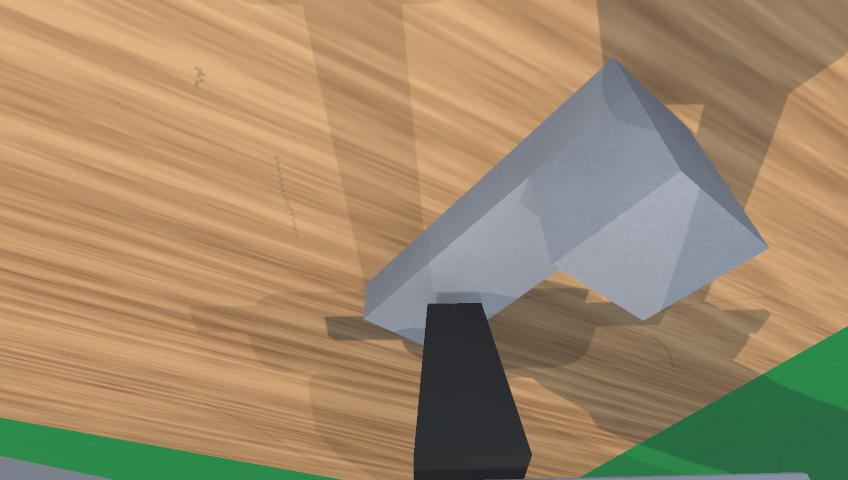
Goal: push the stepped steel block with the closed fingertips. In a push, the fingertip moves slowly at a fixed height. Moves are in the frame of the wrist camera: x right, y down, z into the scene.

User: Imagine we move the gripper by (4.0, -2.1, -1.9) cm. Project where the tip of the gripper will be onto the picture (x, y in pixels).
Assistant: (648, 226)

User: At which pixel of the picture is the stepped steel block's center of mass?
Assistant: (551, 225)

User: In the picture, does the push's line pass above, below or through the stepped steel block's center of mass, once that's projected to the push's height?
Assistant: Below it

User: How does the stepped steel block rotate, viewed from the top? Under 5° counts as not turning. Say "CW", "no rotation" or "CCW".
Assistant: CCW
